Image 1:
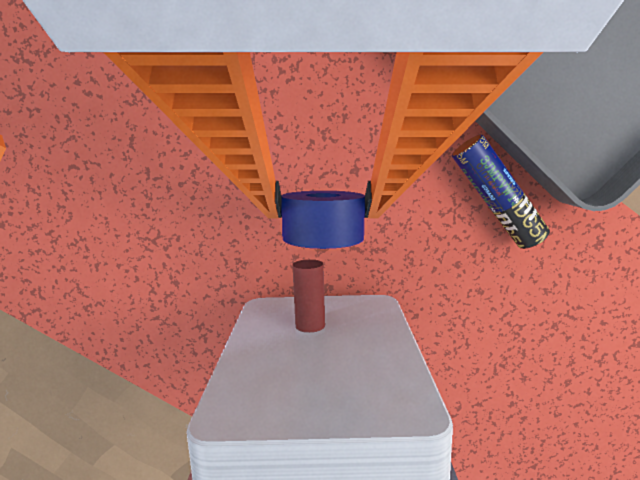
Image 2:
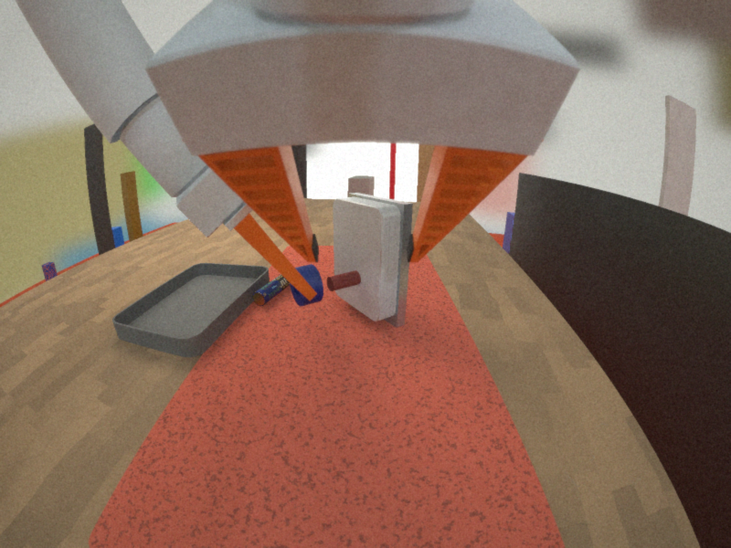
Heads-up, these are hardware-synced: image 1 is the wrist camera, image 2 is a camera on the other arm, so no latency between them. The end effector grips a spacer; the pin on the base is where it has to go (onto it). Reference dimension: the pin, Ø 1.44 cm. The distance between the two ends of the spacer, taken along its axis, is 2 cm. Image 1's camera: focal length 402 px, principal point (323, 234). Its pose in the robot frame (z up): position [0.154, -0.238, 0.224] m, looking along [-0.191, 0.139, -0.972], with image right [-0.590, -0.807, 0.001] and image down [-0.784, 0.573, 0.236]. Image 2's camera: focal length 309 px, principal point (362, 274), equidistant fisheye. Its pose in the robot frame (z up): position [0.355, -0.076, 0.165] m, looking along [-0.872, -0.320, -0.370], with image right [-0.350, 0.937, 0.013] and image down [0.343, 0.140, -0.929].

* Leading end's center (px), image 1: (323, 238)
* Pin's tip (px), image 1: (307, 263)
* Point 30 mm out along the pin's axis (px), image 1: (305, 199)
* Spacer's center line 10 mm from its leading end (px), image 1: (323, 216)
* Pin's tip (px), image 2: (330, 284)
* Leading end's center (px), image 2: (315, 282)
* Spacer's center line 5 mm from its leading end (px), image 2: (310, 284)
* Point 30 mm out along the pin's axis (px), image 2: (301, 291)
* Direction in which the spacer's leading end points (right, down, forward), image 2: [0.83, -0.21, 0.51]
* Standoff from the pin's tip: 12.3 mm
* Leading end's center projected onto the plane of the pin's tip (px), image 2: (326, 280)
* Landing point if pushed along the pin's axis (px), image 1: (323, 264)

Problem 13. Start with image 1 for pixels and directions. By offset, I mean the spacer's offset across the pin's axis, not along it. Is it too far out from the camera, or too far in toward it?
Too far in toward the camera, 1.8 mm.

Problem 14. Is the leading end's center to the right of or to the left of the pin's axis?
Right

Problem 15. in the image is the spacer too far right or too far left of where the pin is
too far right

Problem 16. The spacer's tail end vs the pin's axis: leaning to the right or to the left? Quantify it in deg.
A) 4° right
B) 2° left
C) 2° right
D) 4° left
C

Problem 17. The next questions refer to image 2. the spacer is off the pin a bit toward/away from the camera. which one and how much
away, 6.0 mm

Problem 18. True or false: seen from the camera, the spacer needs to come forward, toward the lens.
True

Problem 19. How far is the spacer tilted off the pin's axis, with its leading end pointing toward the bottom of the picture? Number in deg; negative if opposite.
0
